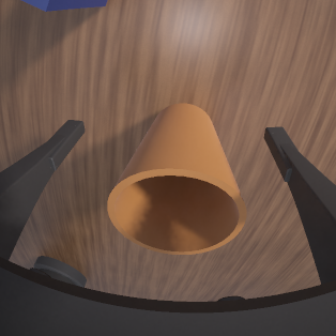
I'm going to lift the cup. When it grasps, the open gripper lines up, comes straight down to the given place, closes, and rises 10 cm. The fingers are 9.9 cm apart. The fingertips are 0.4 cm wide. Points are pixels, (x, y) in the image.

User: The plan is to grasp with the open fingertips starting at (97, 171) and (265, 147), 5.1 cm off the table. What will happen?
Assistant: It's held firmly, and lifts cleanly.
